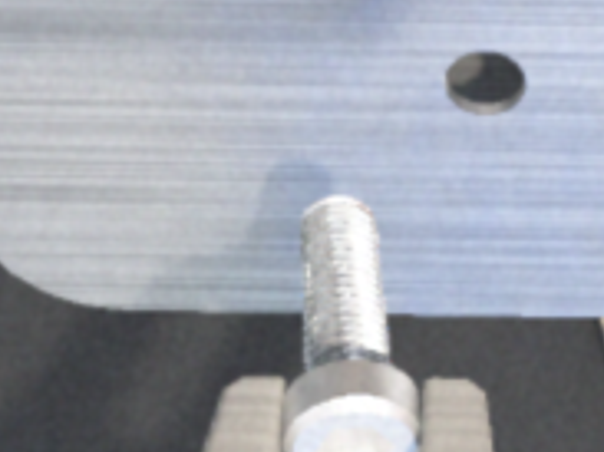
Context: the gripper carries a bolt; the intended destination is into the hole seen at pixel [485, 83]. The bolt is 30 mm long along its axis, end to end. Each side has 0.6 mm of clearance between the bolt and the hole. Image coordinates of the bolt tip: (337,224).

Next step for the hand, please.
Tilt the bolt's tail end 7° to the left and 4° further from the camera, pivoting on its tip. Move the bolt 14.6 mm to the right and 3.2 mm nearer to the camera. Then guide it straight in.
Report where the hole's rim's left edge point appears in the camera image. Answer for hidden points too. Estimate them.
(444,80)
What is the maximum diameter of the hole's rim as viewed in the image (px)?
82 px
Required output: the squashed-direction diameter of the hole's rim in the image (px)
64 px
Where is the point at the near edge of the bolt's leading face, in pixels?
(338,195)
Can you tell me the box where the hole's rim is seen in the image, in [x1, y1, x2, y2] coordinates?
[444, 50, 526, 115]
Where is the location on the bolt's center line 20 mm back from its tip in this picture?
(348,367)
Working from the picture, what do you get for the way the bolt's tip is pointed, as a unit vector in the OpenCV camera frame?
[-0.13, -0.74, 0.66]
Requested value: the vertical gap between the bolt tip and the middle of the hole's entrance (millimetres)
20.2 mm
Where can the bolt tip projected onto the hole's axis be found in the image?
(482,212)
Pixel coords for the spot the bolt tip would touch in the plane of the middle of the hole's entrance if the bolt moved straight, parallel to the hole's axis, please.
(352,95)
